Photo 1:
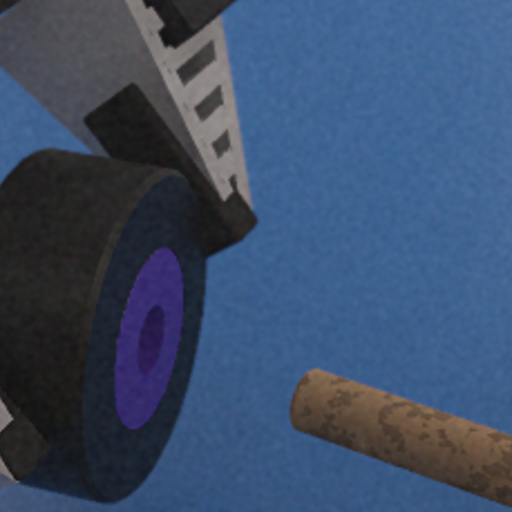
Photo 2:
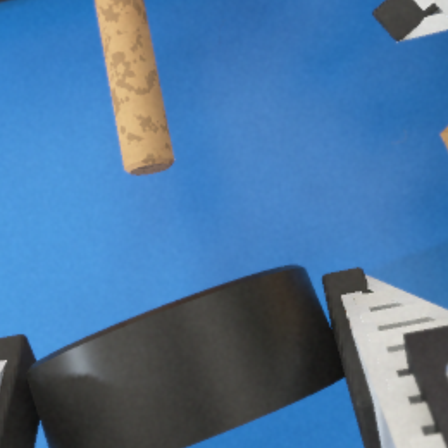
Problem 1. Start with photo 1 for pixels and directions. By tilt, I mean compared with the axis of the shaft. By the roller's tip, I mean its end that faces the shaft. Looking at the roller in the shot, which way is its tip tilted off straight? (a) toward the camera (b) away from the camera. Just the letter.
b
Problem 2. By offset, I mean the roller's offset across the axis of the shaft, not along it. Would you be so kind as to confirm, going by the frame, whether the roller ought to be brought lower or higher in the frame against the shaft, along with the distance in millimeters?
Lower, 0.6 mm
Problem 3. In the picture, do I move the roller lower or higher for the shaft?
Move it lower in the picture.
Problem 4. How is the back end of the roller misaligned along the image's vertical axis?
Tilted down
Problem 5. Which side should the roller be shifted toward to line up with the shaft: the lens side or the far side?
the lens side
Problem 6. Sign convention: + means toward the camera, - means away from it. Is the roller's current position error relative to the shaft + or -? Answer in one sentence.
The error is -.
